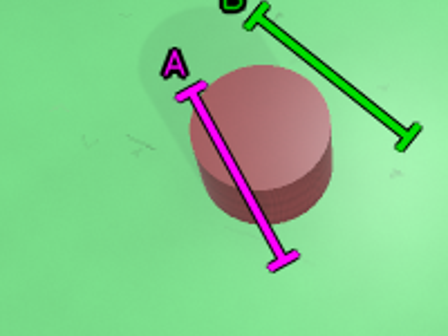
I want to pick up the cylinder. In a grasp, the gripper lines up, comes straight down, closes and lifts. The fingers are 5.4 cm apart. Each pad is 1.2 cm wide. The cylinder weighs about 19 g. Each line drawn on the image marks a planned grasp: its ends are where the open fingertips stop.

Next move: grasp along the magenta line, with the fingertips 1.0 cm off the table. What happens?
It's held firmly, and lifts cleanly.
